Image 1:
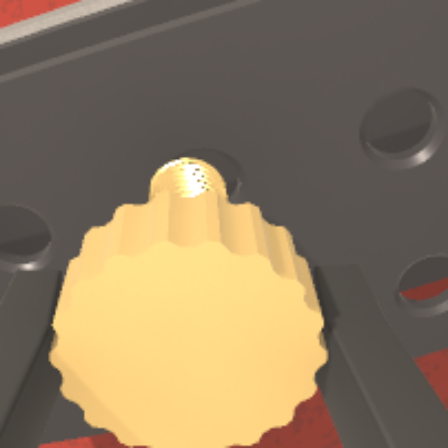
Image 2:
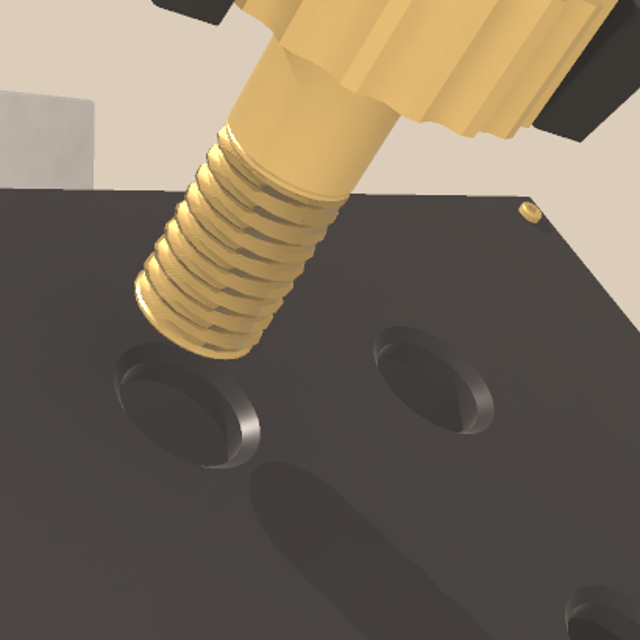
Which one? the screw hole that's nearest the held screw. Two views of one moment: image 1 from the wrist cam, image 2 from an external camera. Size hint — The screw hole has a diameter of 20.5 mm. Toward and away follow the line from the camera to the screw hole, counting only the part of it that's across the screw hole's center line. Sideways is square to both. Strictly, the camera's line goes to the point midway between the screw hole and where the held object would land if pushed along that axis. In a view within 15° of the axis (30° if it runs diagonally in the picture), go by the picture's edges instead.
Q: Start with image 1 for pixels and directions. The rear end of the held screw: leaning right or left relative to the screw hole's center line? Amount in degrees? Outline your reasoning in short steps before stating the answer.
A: Tip at [187, 192]
50 mm back along its center line: [188, 302]
If it were straight, that would be at [189, 319]
The difference has a component of 0.5 px left
At about 5.16 px/mm, that's 0.5 / 5.16 = 0.1 mm
Its rear end leans asin(0.1 / 50) = 0° that way
Answer: 0 deg
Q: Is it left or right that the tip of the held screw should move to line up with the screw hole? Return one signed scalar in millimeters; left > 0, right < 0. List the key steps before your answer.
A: Tip at [187, 192], screw hole at [203, 188]
Gap along the axis ≈ 12.0 mm
Pushed straight in, it lands at [187, 169]
Its miss has a component of 14.8 px left
Scale that way ≈ 3.72 px/mm
Offset = 14.8 / 3.72 = 4.0 mm
Answer: -4.0
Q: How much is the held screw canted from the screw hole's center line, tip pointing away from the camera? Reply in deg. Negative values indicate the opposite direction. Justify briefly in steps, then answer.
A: If it were straight, the held screw would be seen about 30° from end-on
It's seen about 25° from end-on
Its rear end leans 30 - 25 = 5° toward the camera, so its tip points away from the camera
Answer: 5
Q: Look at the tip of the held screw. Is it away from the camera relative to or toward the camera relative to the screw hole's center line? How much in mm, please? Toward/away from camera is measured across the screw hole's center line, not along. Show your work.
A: Image 1: tip at [187, 192], screw hole at [203, 188]
Image 2: tip at [193, 316], screw hole at [188, 403]
Let g be the gap along the axis, d the offset away from image 1's camera, and s the offset to the right in image 1
s ≈ -4.0 mm
In image 1 it looks 0.9 mm out along the axis: 0.5 g + 0.87 d + 0.02 s = 0.9
In image 2 it looks 10.7 mm out along the axis: 0.8 g - 0.46 d + 0.39 s = 10.7
Solving: g = 12.0 mm, d = -5.8 mm
Answer: 5.8 mm toward
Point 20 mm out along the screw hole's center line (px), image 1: [204, 228]
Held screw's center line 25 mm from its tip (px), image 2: [275, 177]
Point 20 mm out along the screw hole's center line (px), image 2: [254, 311]
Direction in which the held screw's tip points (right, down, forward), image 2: [-0.43, 0.69, 0.59]
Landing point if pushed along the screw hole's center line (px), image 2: [155, 371]
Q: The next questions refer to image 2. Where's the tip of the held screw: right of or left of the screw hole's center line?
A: Left
